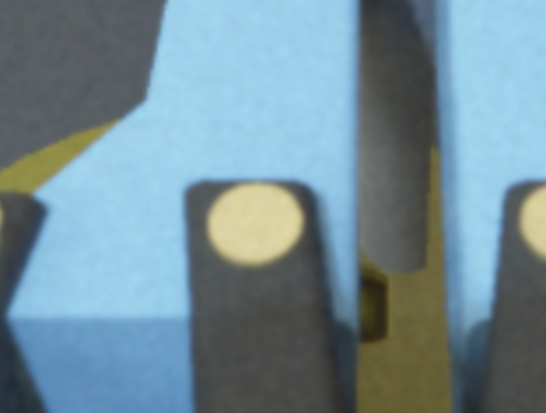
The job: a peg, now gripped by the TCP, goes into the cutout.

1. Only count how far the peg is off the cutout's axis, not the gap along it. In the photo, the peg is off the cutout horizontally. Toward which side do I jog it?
The left side

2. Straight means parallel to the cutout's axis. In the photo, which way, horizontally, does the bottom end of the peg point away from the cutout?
Right

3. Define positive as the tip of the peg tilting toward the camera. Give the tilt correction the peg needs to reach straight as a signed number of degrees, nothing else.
-2
